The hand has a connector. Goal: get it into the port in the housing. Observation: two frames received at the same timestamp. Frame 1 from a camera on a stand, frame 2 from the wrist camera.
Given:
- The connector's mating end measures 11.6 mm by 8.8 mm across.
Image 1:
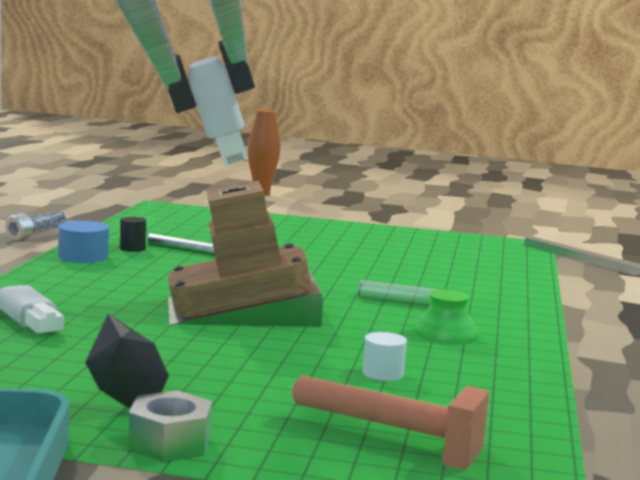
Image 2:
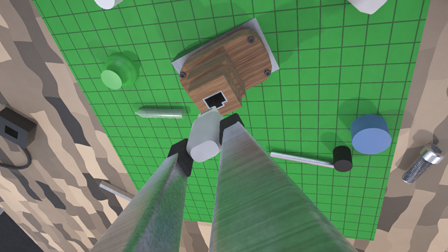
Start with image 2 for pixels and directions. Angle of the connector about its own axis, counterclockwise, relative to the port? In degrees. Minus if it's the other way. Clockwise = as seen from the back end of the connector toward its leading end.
0

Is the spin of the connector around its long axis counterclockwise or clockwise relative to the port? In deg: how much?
0 deg

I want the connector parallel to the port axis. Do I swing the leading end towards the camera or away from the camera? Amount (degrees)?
towards, 12 deg

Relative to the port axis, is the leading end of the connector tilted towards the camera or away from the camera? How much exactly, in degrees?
away, 12 deg

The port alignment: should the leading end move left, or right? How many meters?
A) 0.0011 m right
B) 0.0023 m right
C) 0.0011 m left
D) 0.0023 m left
B

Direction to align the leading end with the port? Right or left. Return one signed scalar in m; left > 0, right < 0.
-0.0023

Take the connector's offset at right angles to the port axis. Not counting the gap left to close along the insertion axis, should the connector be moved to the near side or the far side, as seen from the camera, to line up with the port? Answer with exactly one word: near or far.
near
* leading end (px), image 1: (235, 160)
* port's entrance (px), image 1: (234, 190)
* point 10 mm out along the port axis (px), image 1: (230, 170)
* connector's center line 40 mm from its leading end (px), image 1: (209, 81)
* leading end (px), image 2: (209, 114)
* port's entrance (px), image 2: (215, 100)
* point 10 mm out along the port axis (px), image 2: (214, 108)
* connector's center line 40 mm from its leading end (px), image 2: (205, 142)
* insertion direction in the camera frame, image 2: [0.03, -0.55, 0.83]
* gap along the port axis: 0.0140 m
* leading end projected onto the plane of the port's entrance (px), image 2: (211, 103)
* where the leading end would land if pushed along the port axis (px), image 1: (241, 189)

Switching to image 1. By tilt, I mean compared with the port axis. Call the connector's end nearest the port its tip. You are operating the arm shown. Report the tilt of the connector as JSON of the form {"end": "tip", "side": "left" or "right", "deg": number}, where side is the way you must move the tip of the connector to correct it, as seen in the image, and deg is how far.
{"end": "tip", "side": "left", "deg": 7}
